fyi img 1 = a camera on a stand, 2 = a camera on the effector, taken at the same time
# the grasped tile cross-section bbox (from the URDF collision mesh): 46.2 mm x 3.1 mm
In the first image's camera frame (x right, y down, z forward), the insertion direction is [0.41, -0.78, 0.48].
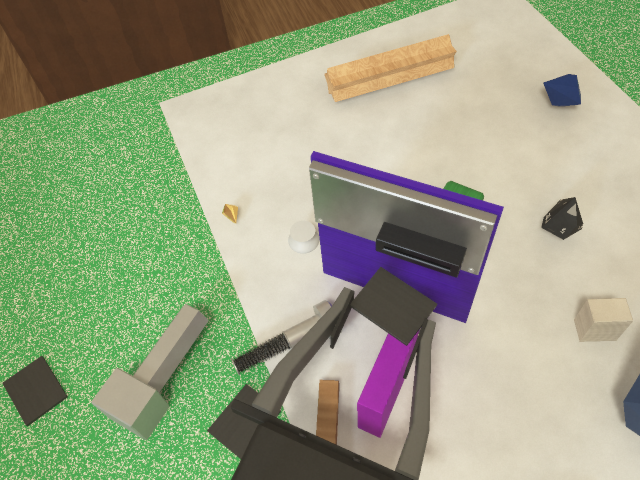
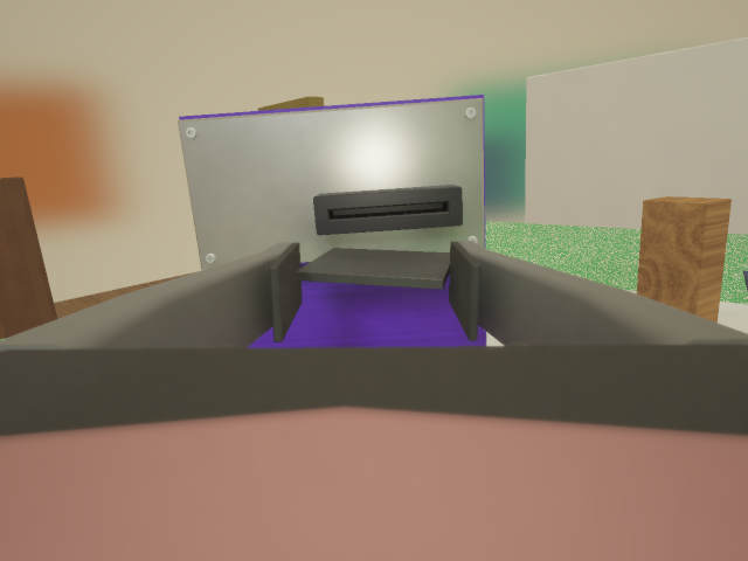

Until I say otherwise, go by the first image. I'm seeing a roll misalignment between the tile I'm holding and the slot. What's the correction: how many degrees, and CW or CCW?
3° CCW
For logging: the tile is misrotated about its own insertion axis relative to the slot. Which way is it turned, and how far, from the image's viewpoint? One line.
clockwise 3 degrees
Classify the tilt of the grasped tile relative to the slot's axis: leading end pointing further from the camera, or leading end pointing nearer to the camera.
nearer
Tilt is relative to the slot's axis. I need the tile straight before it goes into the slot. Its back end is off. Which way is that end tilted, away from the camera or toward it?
Away from the camera.
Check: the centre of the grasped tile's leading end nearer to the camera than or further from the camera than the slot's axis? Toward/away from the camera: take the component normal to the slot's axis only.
further
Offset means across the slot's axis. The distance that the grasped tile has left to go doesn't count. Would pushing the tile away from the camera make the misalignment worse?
Yes
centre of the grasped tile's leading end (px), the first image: [408, 285]
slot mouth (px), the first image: [416, 258]
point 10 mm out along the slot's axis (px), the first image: [411, 270]
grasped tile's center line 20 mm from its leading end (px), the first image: [391, 307]
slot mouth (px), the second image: [388, 211]
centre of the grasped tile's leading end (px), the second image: [392, 254]
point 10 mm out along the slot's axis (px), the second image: [389, 214]
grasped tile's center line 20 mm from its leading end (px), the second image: [379, 267]
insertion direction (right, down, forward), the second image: [0.00, -0.25, 0.97]
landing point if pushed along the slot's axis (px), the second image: [391, 247]
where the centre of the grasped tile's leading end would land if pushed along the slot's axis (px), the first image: [415, 269]
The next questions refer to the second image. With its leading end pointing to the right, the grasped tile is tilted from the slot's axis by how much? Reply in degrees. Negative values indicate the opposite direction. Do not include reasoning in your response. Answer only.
14
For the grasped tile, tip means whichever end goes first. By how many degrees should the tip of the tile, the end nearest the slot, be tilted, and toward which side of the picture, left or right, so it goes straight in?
14° to the left
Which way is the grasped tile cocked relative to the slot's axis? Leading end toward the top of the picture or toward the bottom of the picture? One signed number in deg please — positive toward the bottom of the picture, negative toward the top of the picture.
-2
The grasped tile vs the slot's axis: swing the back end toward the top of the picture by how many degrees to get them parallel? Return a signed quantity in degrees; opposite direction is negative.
2
